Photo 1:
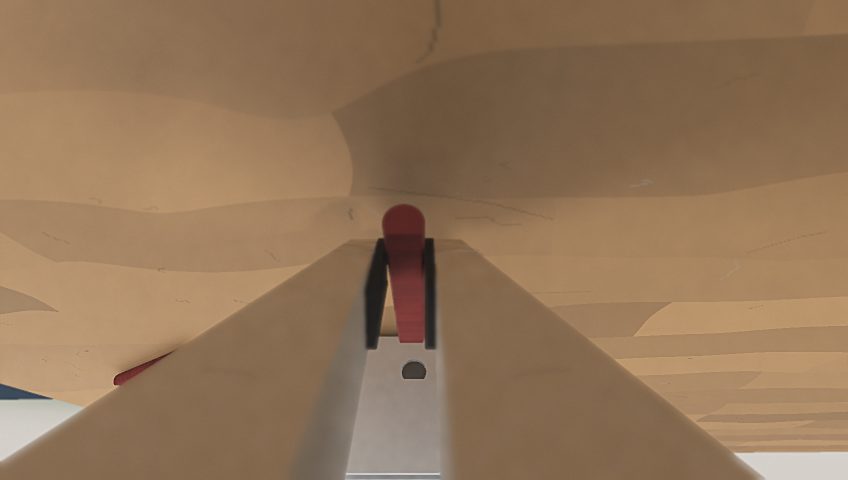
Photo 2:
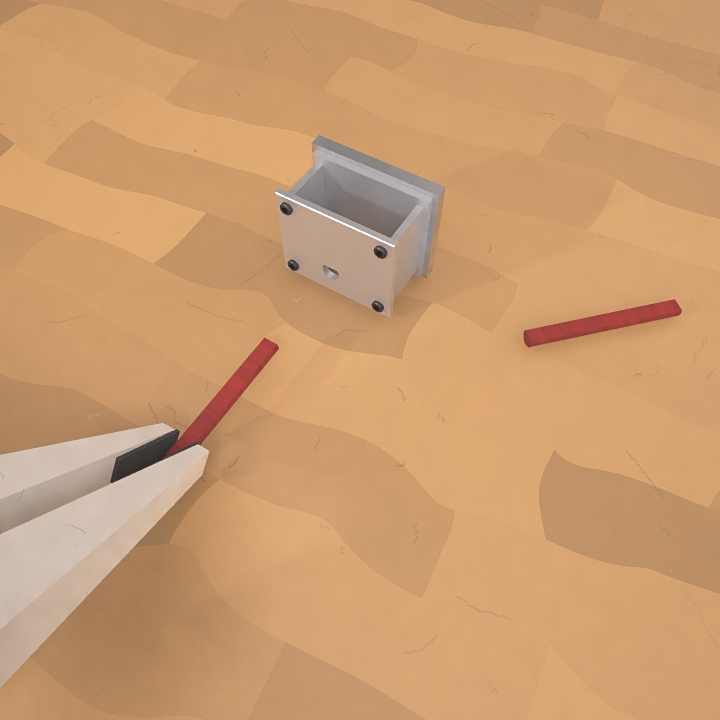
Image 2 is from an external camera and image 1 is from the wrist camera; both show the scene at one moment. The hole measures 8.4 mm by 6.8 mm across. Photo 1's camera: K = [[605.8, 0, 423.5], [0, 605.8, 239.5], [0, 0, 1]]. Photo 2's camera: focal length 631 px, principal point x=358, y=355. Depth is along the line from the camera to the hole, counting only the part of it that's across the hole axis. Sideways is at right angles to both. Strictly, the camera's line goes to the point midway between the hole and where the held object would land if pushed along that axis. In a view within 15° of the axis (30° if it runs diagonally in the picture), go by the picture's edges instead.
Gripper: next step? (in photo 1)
It's lined up and straight, so slide it straight in.
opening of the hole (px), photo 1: x=413, y=371
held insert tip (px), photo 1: x=411, y=335
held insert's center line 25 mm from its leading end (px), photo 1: x=409, y=306
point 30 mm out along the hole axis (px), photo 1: x=412, y=348
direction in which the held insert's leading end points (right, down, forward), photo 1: [0.00, 0.42, 0.91]
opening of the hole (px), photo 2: x=330, y=271
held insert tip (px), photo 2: x=271, y=343
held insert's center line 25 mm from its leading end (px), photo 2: x=232, y=390
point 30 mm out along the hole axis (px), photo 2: x=290, y=320
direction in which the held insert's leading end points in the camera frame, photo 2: [0.52, -0.72, 0.46]
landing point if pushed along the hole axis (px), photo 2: x=330, y=272
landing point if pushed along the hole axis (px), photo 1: x=414, y=370
